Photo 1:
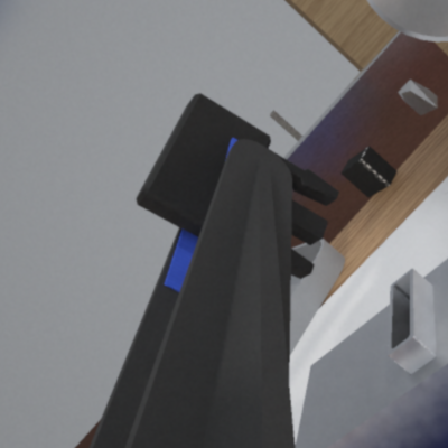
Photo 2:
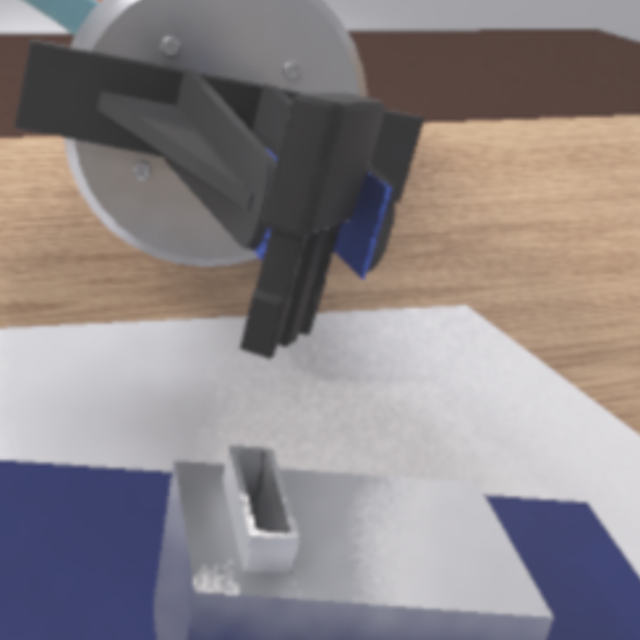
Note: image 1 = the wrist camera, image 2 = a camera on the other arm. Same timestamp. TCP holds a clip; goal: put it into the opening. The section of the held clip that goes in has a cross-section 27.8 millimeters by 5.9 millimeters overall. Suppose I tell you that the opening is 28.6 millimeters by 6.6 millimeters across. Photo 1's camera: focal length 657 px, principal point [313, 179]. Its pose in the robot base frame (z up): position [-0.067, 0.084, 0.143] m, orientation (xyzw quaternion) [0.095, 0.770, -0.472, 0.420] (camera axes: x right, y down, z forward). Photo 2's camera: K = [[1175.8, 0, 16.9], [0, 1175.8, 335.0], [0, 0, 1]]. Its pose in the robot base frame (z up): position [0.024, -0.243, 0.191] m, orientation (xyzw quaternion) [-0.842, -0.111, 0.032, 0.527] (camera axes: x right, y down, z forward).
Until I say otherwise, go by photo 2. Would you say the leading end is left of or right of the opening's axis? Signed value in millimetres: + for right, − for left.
-2.2

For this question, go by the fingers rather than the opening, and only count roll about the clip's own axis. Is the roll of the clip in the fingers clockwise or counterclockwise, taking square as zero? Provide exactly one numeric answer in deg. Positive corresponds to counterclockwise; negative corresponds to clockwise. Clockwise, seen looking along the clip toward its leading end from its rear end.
-29

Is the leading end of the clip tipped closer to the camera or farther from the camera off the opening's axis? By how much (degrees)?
10° closer

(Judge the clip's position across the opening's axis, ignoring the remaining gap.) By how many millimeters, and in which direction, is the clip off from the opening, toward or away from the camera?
0.9 mm away from the camera

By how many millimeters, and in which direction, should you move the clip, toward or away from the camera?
0.9 mm toward the camera

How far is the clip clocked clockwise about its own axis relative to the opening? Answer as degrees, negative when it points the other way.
29
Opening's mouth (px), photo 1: [401, 308]
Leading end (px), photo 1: [320, 234]
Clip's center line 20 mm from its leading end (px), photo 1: [254, 195]
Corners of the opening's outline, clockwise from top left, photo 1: [393, 285], [409, 272], [410, 336], [391, 350]
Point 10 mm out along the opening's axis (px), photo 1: [374, 285]
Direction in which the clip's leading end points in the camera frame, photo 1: [0.82, 0.50, 0.28]
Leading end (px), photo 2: [276, 341]
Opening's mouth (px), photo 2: [262, 488]
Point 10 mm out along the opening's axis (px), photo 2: [270, 444]
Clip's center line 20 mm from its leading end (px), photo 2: [305, 235]
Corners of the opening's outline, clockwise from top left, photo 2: [235, 448], [267, 450], [292, 534], [255, 531]
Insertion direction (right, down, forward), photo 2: [-0.06, 0.89, 0.44]
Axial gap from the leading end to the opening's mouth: 31.1 mm
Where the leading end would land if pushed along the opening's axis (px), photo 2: [250, 484]
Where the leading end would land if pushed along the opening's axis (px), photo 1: [406, 307]
